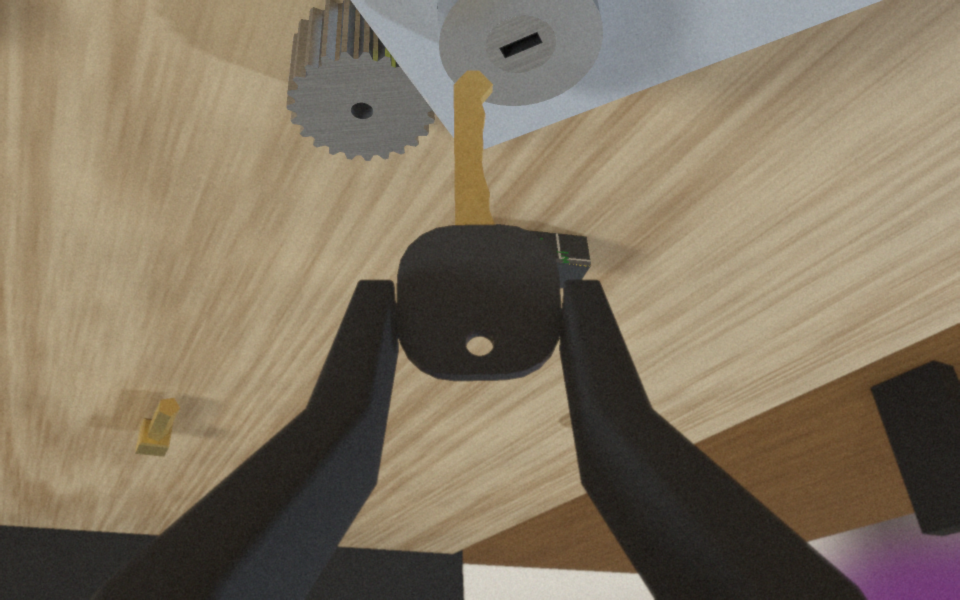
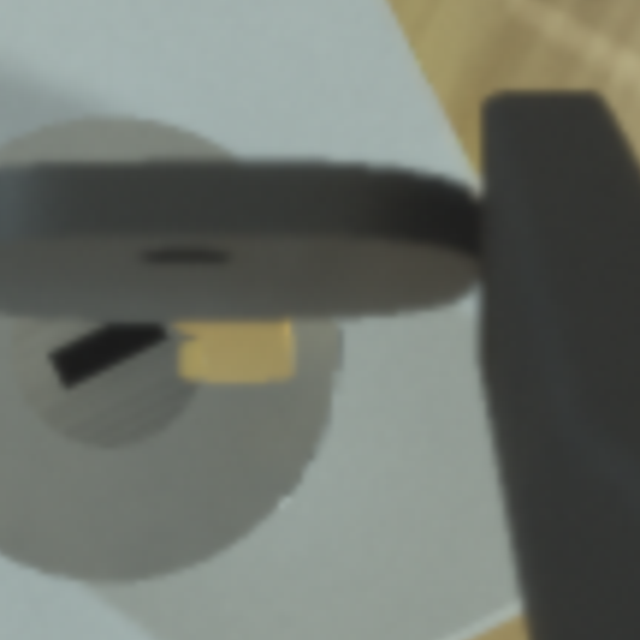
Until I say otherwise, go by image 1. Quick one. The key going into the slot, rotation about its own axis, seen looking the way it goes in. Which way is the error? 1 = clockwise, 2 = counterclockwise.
1
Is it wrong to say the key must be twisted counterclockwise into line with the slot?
No
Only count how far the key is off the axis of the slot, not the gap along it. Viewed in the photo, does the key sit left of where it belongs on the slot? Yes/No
Yes
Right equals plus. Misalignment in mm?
-8.9 mm
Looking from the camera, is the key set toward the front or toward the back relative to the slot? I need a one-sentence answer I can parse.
It is set toward the front.
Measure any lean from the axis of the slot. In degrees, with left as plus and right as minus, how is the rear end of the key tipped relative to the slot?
+2°
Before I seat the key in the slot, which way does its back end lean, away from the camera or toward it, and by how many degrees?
Away from the camera, by 7 degrees.
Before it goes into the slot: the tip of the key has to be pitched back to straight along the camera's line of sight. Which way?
Away from the lens
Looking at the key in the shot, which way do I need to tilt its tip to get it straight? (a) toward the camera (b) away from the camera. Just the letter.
b
